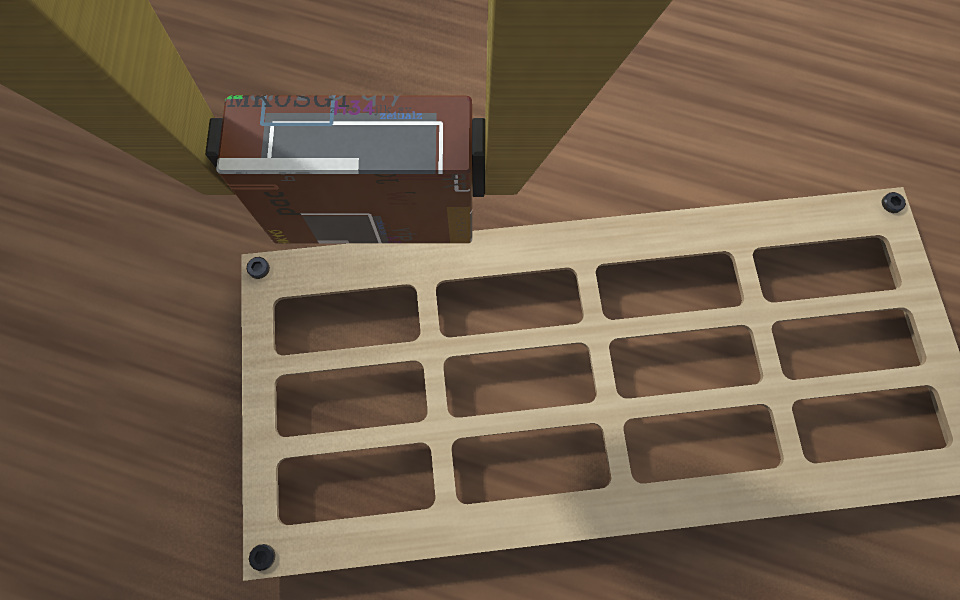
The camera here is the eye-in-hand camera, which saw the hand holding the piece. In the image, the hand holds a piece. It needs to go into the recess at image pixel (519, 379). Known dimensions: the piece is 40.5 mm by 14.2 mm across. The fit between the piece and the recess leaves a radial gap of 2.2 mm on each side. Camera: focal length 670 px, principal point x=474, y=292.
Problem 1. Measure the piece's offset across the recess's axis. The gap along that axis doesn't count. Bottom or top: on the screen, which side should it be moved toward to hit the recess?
bottom
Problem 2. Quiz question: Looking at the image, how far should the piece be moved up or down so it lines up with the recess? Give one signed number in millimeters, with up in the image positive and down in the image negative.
-21.0 mm
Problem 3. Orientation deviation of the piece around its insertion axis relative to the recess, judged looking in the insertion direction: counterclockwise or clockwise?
clockwise
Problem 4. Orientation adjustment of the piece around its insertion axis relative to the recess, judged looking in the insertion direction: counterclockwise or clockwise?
counterclockwise
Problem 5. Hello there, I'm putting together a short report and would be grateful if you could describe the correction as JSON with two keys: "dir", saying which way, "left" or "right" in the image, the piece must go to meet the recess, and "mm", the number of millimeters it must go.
{"dir": "right", "mm": 34.6}
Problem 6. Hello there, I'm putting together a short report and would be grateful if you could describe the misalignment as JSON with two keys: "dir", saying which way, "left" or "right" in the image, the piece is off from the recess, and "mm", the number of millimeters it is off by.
{"dir": "left", "mm": 34.6}
